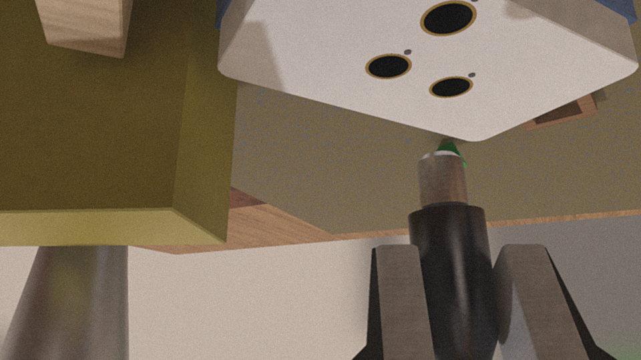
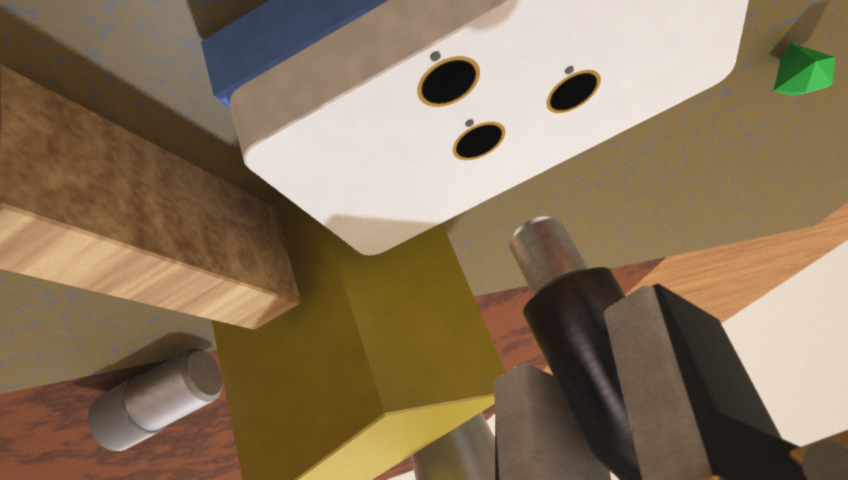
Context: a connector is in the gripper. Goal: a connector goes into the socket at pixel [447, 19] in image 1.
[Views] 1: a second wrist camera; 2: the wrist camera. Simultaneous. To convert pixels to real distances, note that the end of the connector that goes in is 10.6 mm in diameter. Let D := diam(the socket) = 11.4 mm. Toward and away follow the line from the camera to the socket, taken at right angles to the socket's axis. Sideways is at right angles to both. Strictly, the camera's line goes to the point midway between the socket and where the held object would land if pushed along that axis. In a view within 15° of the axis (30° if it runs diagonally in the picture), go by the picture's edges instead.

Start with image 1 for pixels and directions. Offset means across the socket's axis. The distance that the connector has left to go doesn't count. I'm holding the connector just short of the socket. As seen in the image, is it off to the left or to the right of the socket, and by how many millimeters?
To the left, 4.9 mm
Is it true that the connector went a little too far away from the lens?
Yes
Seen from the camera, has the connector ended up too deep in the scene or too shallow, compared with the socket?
Too deep
